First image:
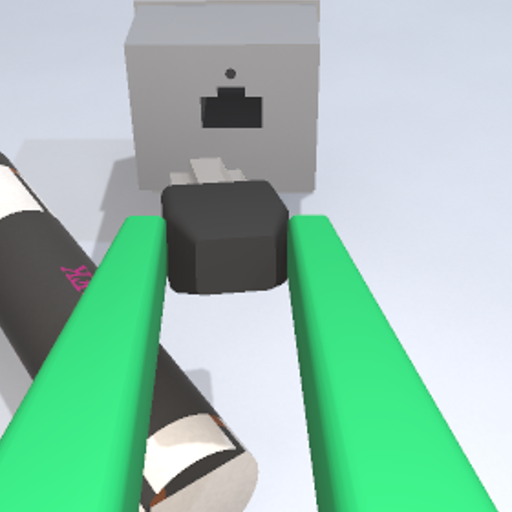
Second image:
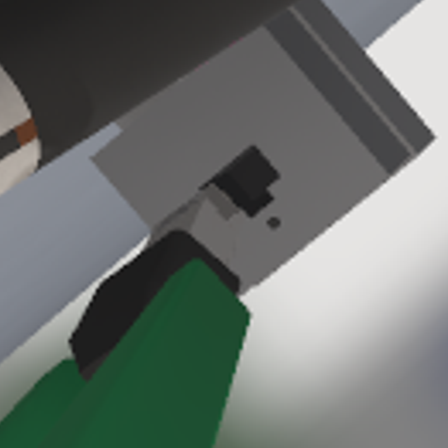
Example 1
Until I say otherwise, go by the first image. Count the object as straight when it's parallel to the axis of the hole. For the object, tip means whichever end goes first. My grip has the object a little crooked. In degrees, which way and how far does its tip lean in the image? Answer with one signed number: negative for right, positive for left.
9°

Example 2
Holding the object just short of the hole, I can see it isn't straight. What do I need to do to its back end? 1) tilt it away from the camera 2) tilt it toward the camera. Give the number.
1

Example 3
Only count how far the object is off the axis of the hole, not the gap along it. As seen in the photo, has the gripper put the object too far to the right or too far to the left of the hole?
It has put it too far to the left.

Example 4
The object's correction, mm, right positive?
3 mm

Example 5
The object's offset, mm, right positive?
-3 mm

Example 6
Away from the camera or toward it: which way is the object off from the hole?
toward

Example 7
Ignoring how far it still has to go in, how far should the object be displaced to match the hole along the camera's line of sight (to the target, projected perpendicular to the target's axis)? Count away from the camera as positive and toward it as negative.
+1 mm
